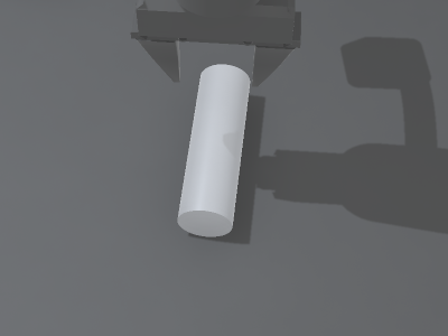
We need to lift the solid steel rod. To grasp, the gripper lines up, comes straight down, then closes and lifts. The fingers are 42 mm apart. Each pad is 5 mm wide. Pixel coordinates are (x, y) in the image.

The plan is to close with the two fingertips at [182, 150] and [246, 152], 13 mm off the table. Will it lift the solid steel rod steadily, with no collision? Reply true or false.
true
